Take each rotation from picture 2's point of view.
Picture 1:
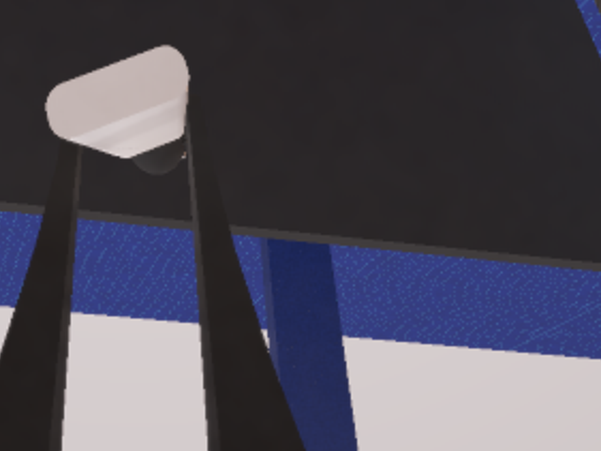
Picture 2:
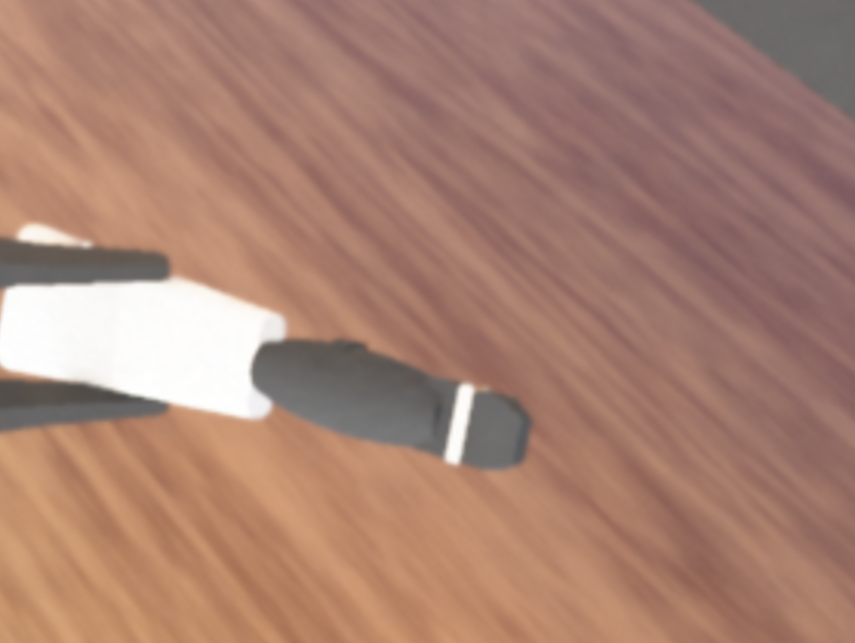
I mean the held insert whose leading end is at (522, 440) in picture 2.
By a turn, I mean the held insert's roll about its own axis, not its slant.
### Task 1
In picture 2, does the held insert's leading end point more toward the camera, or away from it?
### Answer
toward

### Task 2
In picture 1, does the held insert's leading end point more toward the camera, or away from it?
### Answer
away

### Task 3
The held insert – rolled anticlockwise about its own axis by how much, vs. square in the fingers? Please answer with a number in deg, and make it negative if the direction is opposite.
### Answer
-18
